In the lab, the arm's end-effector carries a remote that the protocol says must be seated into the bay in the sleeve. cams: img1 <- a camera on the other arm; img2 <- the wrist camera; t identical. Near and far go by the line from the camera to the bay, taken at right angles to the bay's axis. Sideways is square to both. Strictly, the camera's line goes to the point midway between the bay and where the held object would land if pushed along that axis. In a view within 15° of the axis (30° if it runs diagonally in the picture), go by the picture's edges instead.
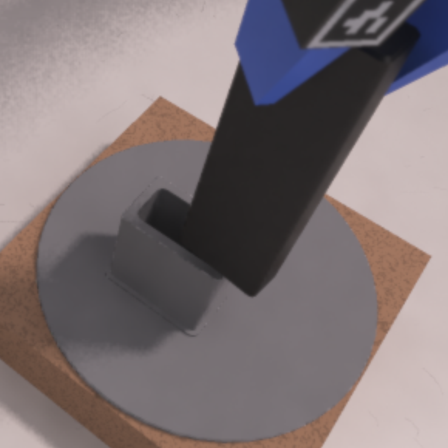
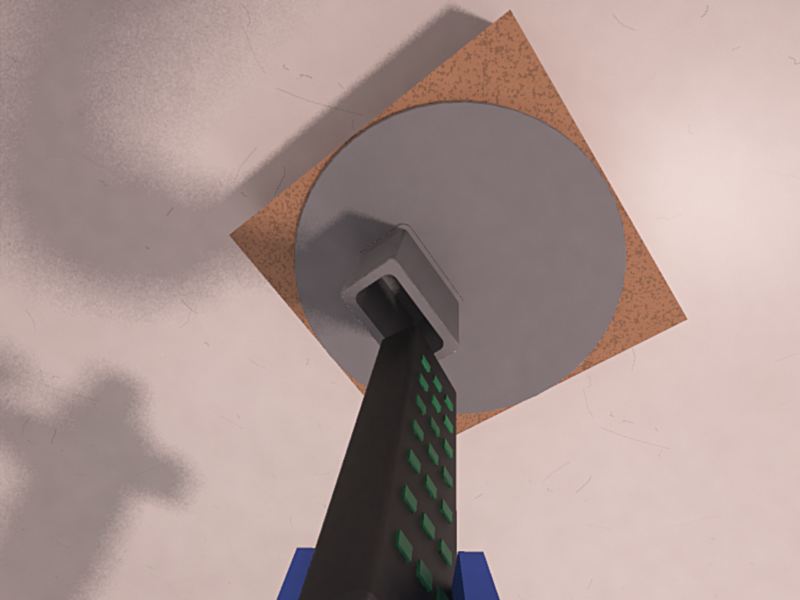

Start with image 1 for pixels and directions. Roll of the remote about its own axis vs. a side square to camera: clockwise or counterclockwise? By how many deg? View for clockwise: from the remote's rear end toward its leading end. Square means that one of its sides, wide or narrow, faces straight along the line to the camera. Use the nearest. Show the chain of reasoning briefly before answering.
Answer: Across its leading end, its midline runs from (192, 229) to (263, 285)
Square to the camera, that would run from (185, 238) to (269, 275)
So it's rolled about 17° clockwise
Answer: 17° clockwise
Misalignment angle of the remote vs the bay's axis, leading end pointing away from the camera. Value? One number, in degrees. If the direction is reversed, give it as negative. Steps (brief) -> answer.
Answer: Leading end at (226, 256)
50 mm back along its center line: (268, 165)
If it were straight, that would be at (270, 168)
The difference has a component of 2.0 px farther from the camera
At about 2.59 px/mm, that's 2.0 / 2.59 = 0.8 mm
Its rear end leans asin(0.8 / 50) = 1° that way, so its leading end points closer to the camera
Answer: -1
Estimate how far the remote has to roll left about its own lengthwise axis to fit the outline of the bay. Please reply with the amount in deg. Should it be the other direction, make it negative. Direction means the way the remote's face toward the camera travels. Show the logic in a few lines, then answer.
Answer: Across its leading end, its midline runs from (192, 229) to (263, 285)
Matched to the bay, that would run from (189, 232) to (265, 281)
So it's rolled about 7° left
Answer: -7
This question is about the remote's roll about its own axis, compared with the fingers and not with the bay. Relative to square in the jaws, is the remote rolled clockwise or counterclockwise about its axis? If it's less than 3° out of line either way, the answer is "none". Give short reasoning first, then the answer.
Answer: Across its leading end, its midline runs from (192, 229) to (263, 285)
Square in the fingers, that would run from (210, 220) to (243, 295)
So it's rolled about 31° counterclockwise
Answer: counterclockwise
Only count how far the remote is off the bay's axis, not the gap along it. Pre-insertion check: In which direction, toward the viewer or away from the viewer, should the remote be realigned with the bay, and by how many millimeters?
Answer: Away from the viewer, 8.2 mm
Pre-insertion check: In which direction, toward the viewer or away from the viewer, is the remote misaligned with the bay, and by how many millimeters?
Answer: Toward the viewer, 8.2 mm
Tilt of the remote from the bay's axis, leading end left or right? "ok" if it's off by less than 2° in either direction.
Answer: ok
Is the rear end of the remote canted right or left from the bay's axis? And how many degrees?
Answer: 1° left
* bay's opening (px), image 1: (187, 225)
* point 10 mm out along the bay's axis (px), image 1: (193, 210)
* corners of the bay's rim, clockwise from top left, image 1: (161, 185), (241, 236), (215, 269), (133, 215)
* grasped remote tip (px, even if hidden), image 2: (419, 367)
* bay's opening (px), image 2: (399, 321)
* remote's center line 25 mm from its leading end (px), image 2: (413, 405)
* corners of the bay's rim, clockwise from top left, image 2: (351, 296), (390, 270), (447, 345), (408, 368)
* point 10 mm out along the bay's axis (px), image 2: (396, 333)
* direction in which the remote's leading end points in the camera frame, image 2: [0.12, -0.37, 0.92]
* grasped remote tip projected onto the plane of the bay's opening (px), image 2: (419, 363)
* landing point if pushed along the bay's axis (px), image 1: (224, 261)
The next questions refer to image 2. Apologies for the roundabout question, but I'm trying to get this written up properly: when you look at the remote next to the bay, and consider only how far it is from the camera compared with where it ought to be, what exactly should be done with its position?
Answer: Move it closer to the camera
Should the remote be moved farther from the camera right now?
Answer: No
